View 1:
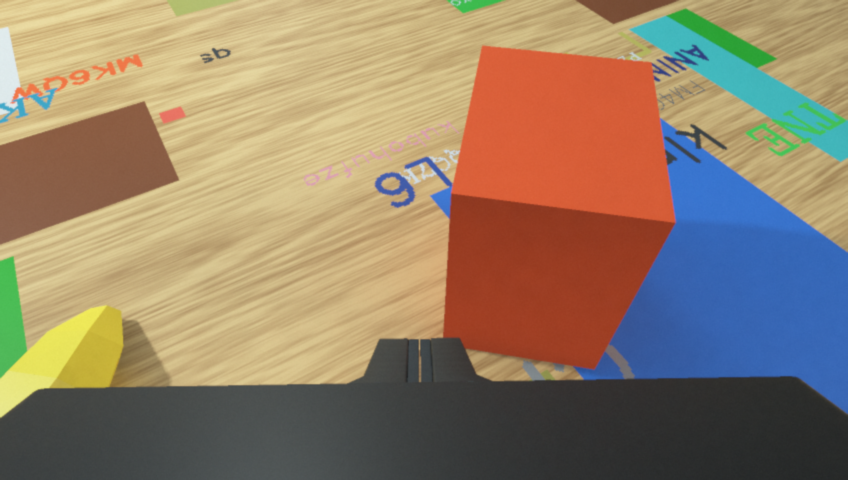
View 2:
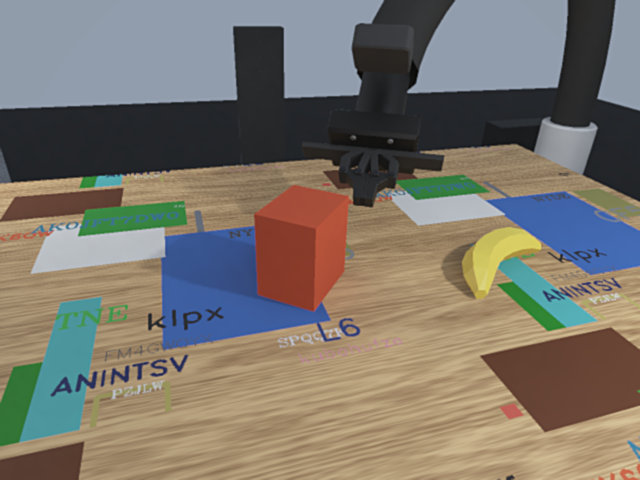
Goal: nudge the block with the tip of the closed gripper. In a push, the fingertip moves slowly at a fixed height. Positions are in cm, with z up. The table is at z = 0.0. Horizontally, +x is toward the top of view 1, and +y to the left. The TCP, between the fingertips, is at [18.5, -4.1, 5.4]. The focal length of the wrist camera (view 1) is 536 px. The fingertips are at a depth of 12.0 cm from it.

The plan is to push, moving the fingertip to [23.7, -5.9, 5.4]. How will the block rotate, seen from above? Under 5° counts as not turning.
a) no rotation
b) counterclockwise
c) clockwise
c

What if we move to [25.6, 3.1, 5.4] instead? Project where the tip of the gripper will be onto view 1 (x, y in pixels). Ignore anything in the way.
[187, 154]

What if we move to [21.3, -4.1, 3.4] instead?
[420, 308]

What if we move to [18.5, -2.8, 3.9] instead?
[368, 396]

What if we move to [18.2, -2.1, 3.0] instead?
[341, 424]
